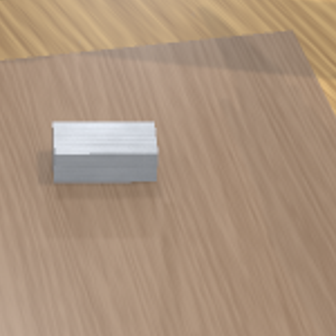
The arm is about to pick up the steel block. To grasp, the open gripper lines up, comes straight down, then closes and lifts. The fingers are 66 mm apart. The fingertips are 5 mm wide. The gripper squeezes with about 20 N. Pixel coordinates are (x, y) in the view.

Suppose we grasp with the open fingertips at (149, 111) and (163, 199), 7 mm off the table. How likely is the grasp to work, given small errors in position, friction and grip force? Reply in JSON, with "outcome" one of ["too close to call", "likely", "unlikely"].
{"outcome": "too close to call"}
